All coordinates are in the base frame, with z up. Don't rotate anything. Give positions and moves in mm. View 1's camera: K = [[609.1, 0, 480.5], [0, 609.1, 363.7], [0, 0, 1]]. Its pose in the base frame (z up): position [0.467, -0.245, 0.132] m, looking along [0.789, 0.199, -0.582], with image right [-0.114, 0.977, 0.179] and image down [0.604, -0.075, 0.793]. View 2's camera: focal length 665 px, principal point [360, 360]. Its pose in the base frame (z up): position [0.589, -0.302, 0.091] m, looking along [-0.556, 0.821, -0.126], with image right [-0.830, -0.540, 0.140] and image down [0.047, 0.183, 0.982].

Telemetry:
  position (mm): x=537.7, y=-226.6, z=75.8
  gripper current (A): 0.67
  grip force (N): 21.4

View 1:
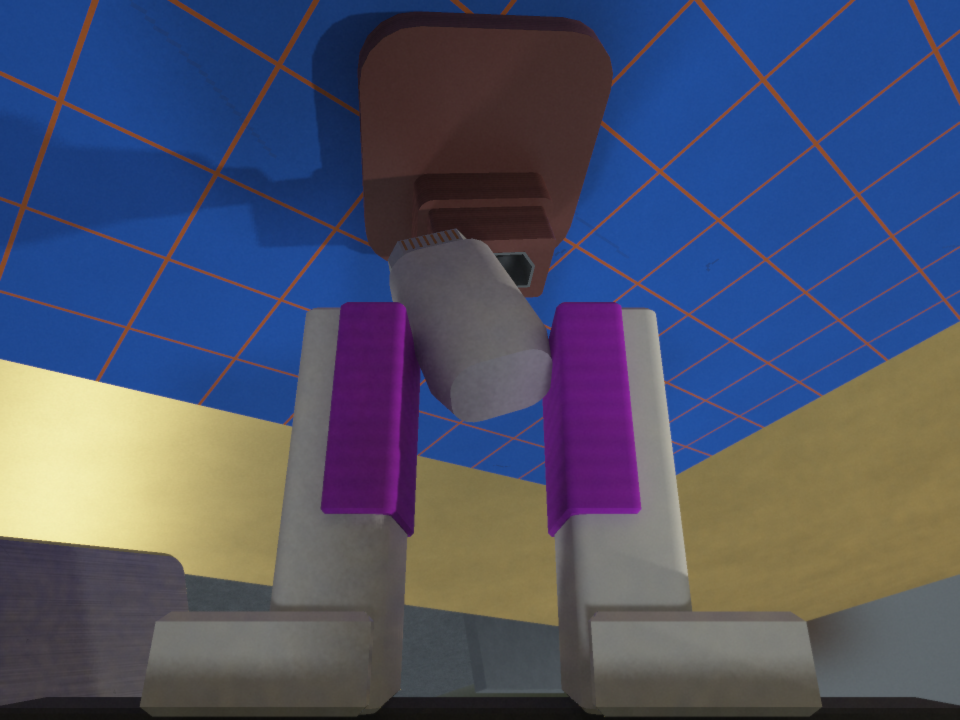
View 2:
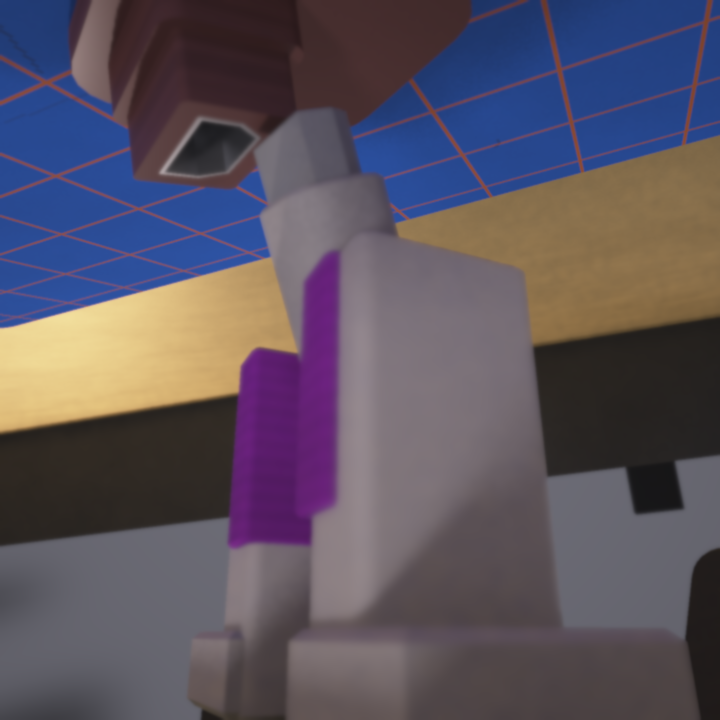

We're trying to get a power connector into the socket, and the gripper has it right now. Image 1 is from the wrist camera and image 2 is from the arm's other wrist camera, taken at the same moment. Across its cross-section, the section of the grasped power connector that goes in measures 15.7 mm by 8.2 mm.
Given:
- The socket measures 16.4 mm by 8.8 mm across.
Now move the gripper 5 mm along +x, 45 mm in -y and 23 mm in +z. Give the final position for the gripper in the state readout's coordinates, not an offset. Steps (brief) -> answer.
Now at x=537.7, y=-226.6, z=75.8
Move by x=5.0, y=-45.0, z=23.0
x: 537.7 + 5.0 = 542.7
y: -226.6 - 45.0 = -271.6
z: 75.8 + 23.0 = 98.8
Answer: x=542.7, y=-271.6, z=98.8

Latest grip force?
21.4 N

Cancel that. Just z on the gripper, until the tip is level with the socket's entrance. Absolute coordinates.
x=537.7, y=-226.6, z=74.0
